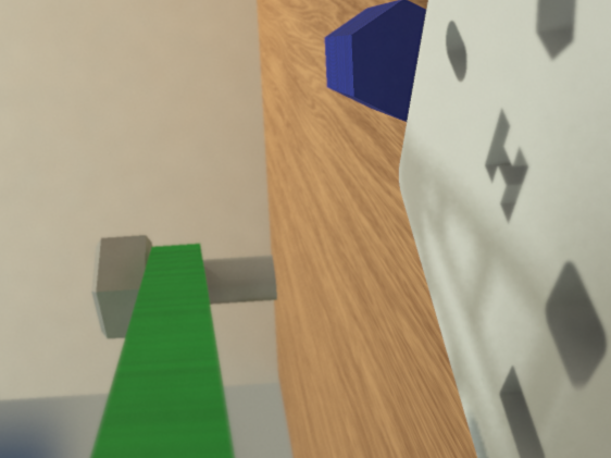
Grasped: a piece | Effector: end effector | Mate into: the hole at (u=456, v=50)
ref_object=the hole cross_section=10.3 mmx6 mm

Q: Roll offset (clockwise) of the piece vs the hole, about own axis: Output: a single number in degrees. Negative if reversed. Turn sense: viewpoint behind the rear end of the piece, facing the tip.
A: -6
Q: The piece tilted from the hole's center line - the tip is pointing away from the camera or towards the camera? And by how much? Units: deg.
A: 0 degrees
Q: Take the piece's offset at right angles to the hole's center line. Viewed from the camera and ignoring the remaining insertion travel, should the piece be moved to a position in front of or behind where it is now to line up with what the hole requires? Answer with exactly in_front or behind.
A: in_front
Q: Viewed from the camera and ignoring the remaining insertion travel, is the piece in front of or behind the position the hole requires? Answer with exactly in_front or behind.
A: behind
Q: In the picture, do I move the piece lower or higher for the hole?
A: Move it higher in the picture.
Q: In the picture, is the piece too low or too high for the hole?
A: It's too low in the picture.
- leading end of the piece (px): (274, 277)
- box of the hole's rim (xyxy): [445, 20, 467, 82]
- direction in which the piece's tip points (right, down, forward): [1.00, -0.07, -0.05]
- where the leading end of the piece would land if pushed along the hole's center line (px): (427, 266)
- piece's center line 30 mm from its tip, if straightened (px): (105, 288)
